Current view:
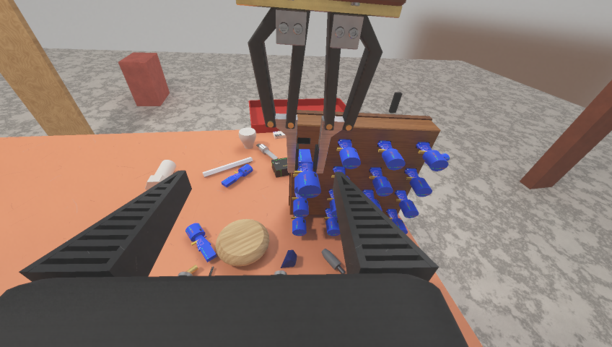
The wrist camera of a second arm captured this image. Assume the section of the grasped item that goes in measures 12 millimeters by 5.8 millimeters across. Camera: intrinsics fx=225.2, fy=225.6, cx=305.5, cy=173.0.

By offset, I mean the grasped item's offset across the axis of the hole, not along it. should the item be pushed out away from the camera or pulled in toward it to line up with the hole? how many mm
pushed out away from the camera, 5 mm
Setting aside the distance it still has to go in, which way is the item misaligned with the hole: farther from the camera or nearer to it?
Nearer
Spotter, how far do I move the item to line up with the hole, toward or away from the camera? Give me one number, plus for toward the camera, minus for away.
-5 mm
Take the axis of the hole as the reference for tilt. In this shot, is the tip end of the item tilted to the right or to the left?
It's tilted to the left.
